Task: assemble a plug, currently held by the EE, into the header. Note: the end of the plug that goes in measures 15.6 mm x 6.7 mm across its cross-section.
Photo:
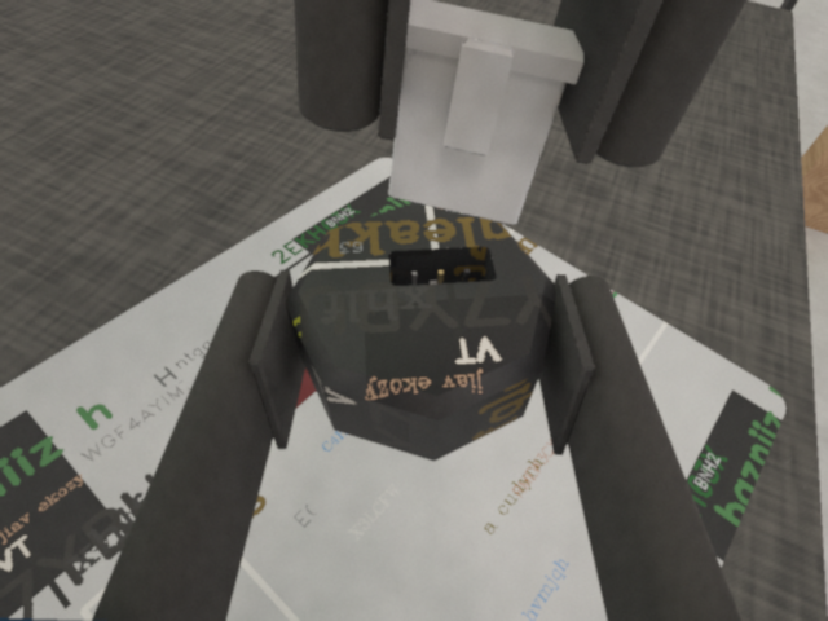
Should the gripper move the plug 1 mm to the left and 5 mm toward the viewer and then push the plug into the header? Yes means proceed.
No. That move goes the wrong way. Tilt the plug's rear end 6° to the left and 4° toward the viewer, pivoting on its leading end. Turn it 17° anticlockwise, as seen from its rear end. Shift the plug 1 mm to the left and 5 mm away from the viewer. Then push it straight in.
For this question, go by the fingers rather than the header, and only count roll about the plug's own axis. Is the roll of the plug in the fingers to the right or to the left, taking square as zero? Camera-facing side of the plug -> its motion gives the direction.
Left
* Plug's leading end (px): (455, 196)
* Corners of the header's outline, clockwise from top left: (387, 251), (489, 246), (497, 280), (390, 286)
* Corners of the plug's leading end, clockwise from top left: (399, 167), (519, 194), (516, 227), (387, 197)
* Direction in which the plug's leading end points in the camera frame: [-0.13, 0.65, 0.75]
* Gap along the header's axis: 18 mm
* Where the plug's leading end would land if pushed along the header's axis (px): (445, 291)
